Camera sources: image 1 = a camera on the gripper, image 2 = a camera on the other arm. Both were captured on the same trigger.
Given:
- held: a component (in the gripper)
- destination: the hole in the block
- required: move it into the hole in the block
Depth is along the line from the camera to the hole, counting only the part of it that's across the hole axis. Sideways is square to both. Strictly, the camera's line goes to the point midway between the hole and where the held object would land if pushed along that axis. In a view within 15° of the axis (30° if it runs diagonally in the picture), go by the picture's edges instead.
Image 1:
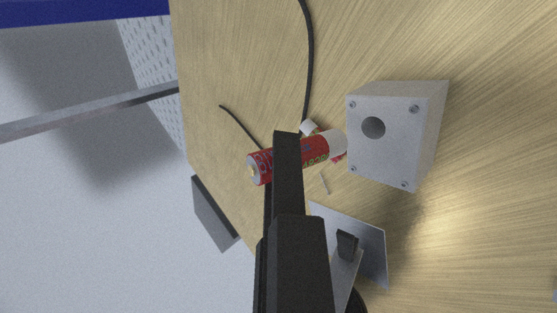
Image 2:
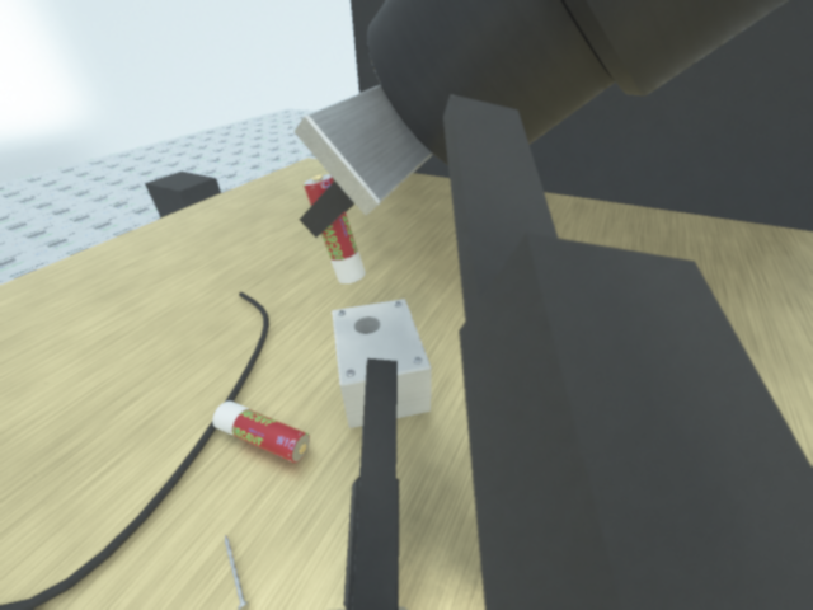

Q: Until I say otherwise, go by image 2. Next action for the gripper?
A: Swing the component's back end 10° to the right and 8° toward the viewer, pivoting on its tip. Move the component 4.6 mm to the right and 3.8 mm toward the viewer. Then guide it straight in.
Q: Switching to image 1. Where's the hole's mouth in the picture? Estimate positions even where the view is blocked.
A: (372, 128)
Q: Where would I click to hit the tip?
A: (337, 141)
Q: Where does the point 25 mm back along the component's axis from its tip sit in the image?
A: (300, 154)
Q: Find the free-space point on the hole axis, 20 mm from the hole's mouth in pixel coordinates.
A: (355, 141)
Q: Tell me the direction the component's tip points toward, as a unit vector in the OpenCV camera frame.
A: [0.84, -0.27, 0.47]
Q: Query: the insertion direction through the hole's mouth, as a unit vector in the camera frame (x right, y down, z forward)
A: [0.72, -0.45, 0.53]
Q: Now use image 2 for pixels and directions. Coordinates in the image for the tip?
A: (352, 277)
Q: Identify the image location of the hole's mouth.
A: (367, 325)
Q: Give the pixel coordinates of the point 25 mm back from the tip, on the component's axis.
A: (336, 231)
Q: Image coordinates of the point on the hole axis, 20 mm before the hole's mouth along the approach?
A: (363, 296)
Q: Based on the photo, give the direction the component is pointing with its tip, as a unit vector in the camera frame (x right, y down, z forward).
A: [0.23, 0.83, 0.52]
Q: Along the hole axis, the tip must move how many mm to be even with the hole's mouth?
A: 30.3 mm
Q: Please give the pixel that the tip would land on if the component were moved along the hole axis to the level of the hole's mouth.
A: (358, 321)
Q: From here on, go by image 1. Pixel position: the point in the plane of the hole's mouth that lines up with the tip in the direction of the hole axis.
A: (365, 121)
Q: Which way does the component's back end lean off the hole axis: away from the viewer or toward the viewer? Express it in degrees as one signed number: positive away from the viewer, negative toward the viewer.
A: 1
